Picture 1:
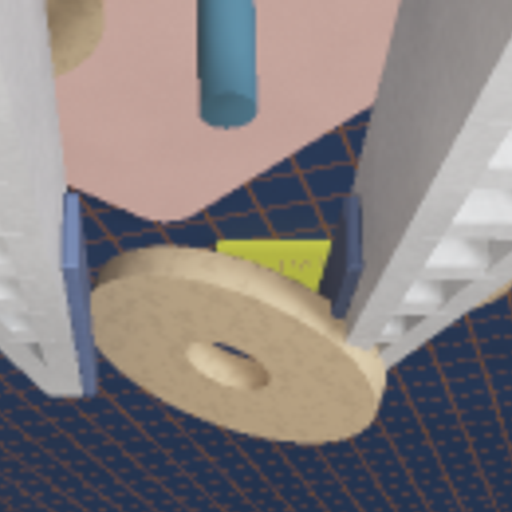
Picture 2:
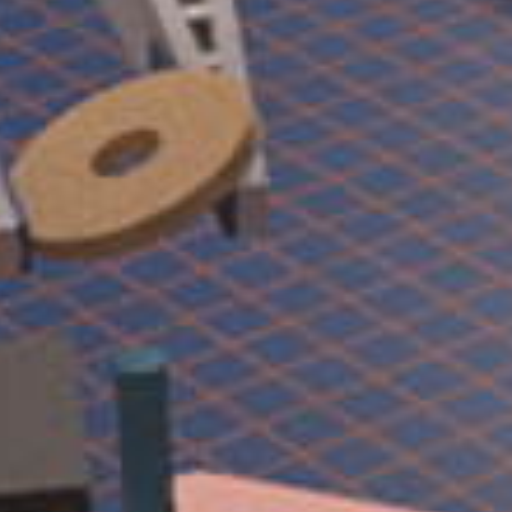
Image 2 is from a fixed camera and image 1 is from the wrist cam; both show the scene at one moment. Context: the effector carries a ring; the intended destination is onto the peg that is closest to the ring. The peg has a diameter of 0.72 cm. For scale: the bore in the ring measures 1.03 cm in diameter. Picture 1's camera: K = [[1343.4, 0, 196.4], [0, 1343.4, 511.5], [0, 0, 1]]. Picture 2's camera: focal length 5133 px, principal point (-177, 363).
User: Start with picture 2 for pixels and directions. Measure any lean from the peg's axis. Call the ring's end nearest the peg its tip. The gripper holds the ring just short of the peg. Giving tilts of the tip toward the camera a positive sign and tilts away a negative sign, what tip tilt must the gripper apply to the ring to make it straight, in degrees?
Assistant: +4°
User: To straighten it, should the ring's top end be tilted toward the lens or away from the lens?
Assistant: Away from the lens, 4 degrees.
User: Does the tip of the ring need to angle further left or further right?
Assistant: Further left
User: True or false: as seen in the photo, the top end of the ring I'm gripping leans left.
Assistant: True
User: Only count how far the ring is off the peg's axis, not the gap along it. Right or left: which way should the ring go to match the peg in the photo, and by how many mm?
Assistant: Left, 1.5 mm
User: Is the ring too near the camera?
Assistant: Yes
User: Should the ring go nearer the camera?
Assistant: No
